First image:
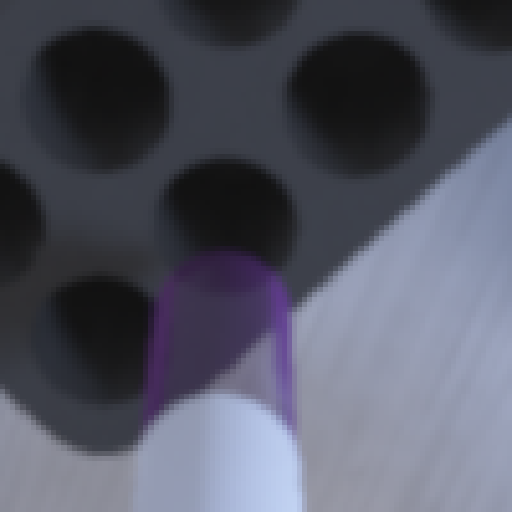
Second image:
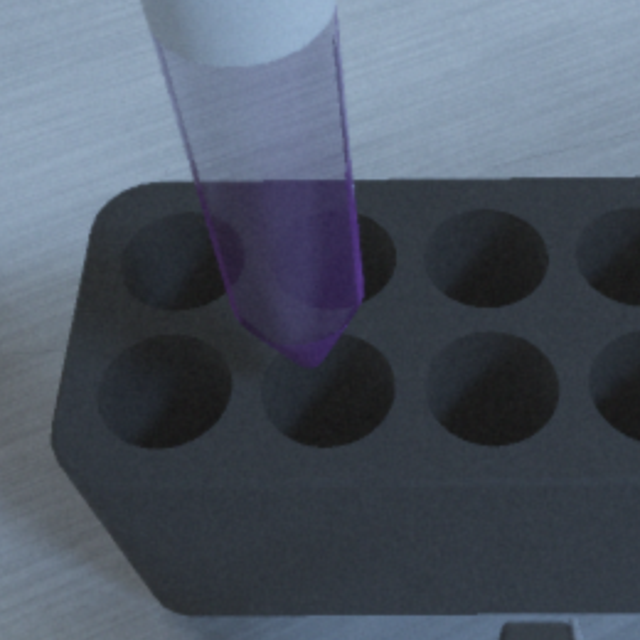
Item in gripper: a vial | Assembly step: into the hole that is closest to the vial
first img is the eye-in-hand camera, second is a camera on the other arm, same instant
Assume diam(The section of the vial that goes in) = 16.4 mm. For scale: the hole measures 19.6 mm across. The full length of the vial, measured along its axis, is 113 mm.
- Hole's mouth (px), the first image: (225, 227)
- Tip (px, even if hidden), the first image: (224, 271)
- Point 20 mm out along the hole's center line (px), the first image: (223, 281)
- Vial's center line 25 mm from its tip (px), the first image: (222, 348)
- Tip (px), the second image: (309, 355)
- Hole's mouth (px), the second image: (328, 388)
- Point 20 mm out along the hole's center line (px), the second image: (314, 307)
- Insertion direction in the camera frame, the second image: [0.01, 0.48, 0.88]
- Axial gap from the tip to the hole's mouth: 11.0 mm
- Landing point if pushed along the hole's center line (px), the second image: (317, 397)
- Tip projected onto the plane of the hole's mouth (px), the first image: (225, 242)

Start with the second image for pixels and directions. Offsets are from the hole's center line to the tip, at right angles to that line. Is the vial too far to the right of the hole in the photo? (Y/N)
N

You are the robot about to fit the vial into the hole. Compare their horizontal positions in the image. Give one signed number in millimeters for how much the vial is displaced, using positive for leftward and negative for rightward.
+1.8 mm

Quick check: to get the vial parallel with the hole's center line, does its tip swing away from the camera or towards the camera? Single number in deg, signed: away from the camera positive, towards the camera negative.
0

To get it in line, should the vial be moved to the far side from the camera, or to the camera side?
To the far side from the camera, 1.2 mm.

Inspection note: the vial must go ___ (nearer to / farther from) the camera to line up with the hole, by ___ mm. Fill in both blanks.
Farther from, 1.2 mm
